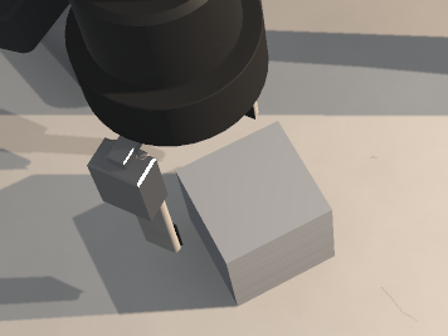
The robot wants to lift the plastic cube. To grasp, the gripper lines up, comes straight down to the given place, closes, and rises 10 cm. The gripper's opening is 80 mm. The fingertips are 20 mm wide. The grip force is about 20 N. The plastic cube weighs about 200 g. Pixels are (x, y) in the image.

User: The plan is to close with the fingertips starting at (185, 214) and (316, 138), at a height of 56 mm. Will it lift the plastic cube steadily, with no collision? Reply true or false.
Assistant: true
